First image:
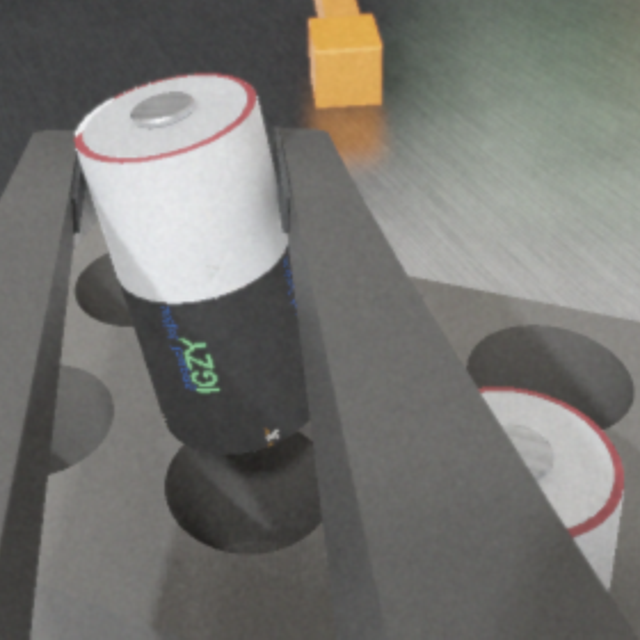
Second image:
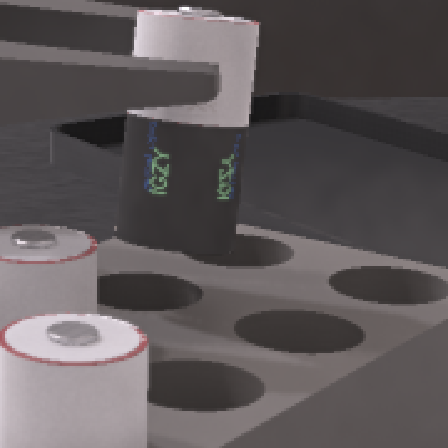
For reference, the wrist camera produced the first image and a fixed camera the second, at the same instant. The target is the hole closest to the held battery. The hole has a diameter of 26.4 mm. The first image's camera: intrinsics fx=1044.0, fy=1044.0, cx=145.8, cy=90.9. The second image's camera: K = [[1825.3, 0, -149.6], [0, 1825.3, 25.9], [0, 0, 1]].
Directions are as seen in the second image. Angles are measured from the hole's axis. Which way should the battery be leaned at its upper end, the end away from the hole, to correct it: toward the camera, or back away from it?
Toward the camera
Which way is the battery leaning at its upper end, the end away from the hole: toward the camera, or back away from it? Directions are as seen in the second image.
Back away from it
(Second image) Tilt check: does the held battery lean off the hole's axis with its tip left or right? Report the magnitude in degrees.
5.3 deg left
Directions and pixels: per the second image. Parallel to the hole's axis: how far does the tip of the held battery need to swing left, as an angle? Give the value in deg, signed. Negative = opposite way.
-5.3
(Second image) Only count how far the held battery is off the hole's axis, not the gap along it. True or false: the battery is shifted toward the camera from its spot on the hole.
True
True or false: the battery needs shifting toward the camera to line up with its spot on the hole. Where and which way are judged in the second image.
False
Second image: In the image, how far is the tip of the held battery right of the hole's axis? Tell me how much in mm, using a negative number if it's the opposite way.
+6.7
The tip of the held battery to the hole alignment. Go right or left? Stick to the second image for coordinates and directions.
Left
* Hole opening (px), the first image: [248, 482]
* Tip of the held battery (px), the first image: [243, 395]
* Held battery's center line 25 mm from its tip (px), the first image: [205, 263]
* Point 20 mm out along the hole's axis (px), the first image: [240, 385]
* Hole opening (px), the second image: [142, 291]
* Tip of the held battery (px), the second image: [173, 243]
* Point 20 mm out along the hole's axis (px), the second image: [143, 203]
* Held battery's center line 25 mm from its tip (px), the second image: [186, 130]
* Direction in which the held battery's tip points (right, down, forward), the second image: [-0.10, 0.99, 0.06]
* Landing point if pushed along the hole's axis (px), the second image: [172, 294]
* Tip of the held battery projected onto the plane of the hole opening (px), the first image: [247, 448]
